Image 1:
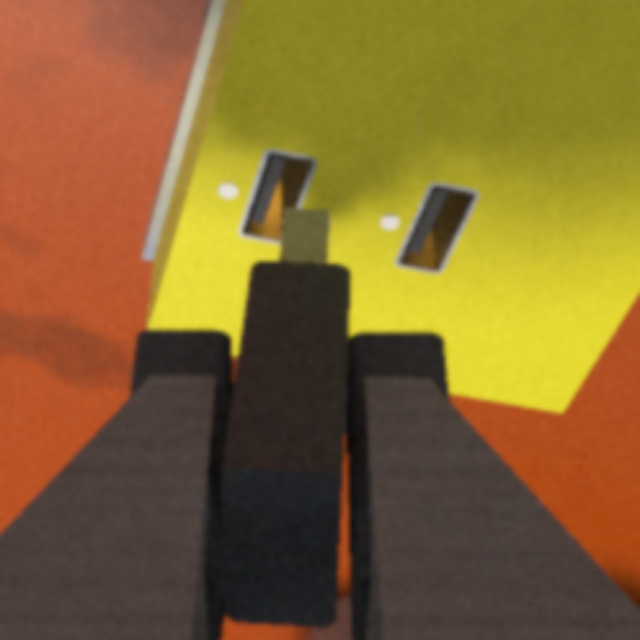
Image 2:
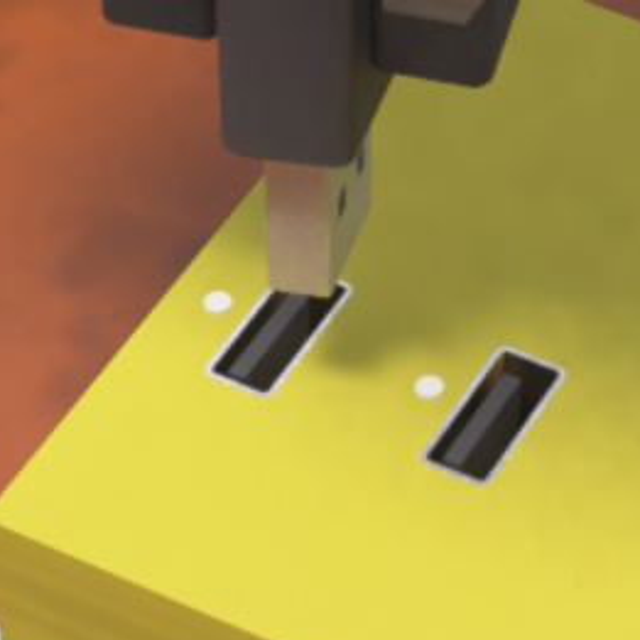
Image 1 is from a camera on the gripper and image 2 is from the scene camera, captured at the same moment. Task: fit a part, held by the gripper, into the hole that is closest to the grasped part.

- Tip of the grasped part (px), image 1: (306, 256)
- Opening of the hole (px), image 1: (276, 198)
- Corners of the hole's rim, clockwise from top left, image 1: (268, 151), (314, 160), (283, 242), (240, 234)
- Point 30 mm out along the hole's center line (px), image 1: (271, 430)
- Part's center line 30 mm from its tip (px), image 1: (287, 475)
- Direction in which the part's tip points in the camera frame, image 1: [0.06, -0.56, 0.83]
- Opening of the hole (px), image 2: (279, 329)
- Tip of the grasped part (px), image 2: (321, 247)
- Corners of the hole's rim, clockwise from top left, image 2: (292, 266), (348, 288), (266, 395), (208, 371)
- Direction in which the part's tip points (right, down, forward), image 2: [0.01, 0.69, 0.72]
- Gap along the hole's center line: 8.7 mm
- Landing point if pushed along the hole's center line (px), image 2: (321, 336)
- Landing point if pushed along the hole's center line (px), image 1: (306, 197)
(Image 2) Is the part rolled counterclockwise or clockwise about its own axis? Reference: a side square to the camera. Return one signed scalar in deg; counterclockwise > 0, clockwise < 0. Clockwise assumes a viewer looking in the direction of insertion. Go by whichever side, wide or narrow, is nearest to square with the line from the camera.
-15
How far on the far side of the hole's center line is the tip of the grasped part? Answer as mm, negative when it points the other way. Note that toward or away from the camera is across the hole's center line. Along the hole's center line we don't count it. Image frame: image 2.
-0.7
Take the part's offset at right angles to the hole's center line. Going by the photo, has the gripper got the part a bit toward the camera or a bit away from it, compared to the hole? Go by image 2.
A bit toward the camera, 0.7 mm.
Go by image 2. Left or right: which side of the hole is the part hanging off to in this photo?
right
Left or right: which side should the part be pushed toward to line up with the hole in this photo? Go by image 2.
left
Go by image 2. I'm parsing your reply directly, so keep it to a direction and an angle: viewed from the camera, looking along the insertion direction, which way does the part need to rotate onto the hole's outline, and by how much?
clockwise 14°
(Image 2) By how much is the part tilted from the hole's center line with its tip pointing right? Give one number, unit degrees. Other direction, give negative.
+1
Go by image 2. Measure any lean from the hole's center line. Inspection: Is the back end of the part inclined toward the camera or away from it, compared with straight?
The back end is inclined 9° away from the camera.
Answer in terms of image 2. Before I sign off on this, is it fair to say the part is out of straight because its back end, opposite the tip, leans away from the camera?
Yes
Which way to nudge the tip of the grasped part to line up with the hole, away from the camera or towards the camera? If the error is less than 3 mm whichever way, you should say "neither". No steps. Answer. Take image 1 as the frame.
neither
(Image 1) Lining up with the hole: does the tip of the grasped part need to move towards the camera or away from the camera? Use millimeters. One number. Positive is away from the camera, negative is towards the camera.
+0.2
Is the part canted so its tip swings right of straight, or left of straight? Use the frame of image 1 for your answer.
Right
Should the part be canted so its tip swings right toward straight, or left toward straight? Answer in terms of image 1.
Left
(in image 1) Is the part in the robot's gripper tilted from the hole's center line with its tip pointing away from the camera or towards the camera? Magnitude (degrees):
Away, 9°
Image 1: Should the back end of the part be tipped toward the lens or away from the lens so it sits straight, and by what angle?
Away from the lens, 9°
